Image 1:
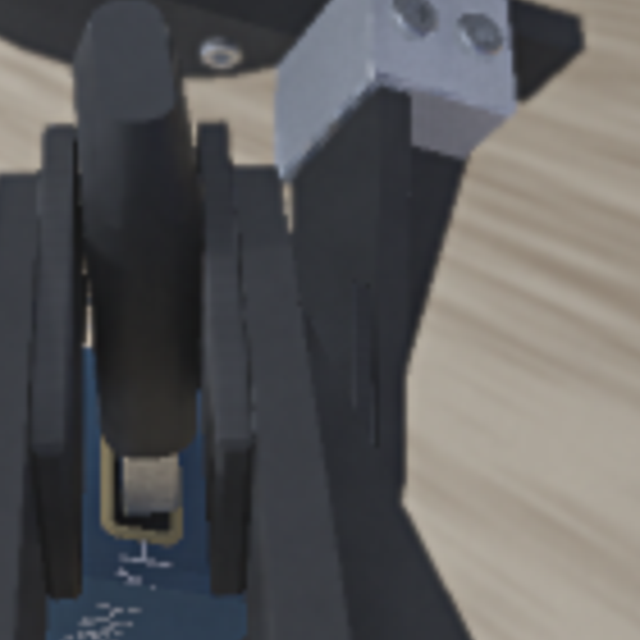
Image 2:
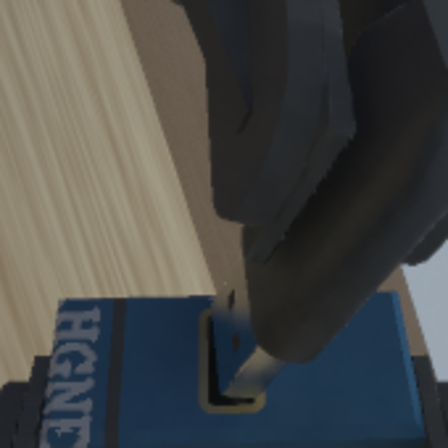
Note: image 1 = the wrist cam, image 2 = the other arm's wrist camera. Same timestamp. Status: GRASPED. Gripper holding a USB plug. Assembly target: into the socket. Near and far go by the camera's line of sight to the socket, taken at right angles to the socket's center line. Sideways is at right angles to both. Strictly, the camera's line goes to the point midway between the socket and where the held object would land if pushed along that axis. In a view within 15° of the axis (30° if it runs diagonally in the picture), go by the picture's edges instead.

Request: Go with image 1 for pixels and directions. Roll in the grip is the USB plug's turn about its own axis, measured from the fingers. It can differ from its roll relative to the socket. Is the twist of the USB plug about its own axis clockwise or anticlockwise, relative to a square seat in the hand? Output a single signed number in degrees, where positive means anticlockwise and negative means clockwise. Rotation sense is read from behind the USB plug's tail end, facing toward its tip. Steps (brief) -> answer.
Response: Across its tip, its midline runs from (116, 450) to (171, 445)
Square in the fingers, that would run from (116, 448) to (171, 447)
So it's rolled about 5° anticlockwise
Answer: 5
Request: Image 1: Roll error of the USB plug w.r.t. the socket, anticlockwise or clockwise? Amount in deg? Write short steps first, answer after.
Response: Across its tip, its midline runs from (116, 450) to (171, 445)
Matched to the socket, that would run from (116, 448) to (171, 447)
So it's rolled about 5° anticlockwise
Answer: 5° anticlockwise
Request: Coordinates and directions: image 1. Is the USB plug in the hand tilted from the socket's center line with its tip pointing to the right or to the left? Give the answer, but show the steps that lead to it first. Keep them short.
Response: Tip at (143, 448)
30 mm back along its center line: (136, 207)
If it were straight, that would be at (299, 248)
The difference has a component of 152.0 px to the left
At about 14.74 px/mm, that's 152.0 / 14.74 = 10.3 mm
Its tail end leans asin(10.3 / 30) = 20° that way, so its tip points to the right
Answer: Right
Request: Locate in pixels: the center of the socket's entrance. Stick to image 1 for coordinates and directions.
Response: (141, 456)
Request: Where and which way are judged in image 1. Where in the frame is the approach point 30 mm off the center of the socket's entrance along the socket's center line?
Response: (294, 260)
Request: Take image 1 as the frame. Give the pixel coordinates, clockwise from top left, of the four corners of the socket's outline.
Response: (112, 383), (168, 394), (171, 534), (111, 524)
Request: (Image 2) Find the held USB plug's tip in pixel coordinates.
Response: (233, 350)
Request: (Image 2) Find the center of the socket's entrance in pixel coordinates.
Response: (230, 358)
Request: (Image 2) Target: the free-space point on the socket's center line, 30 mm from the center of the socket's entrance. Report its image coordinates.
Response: (230, 150)
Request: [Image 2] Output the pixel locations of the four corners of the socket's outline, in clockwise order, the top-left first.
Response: (207, 315), (251, 314), (256, 404), (208, 406)
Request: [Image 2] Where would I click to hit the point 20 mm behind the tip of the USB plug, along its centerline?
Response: (312, 242)
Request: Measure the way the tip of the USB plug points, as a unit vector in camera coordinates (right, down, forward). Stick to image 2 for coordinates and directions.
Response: [-0.37, 0.54, 0.76]
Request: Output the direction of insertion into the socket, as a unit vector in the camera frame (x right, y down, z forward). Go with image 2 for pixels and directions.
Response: [0.00, 0.63, 0.78]
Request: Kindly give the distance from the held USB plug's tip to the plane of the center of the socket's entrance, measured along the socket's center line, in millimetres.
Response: 1.4
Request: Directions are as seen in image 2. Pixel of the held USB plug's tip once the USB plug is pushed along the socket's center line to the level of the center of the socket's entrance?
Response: (233, 358)
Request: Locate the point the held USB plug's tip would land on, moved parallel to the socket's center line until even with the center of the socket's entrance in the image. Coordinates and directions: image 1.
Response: (137, 456)
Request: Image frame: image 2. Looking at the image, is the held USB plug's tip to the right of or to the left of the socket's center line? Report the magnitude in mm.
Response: 0.3 mm right
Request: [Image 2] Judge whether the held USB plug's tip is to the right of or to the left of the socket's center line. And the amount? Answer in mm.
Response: 0.3 mm right
